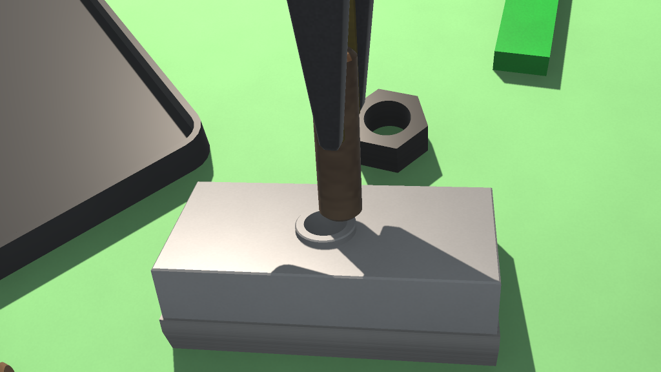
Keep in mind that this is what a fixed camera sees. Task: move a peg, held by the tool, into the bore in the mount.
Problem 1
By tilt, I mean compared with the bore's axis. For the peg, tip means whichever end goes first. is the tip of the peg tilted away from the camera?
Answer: no
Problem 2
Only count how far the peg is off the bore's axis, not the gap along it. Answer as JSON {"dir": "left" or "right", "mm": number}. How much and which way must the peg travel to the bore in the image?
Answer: {"dir": "left", "mm": 5}
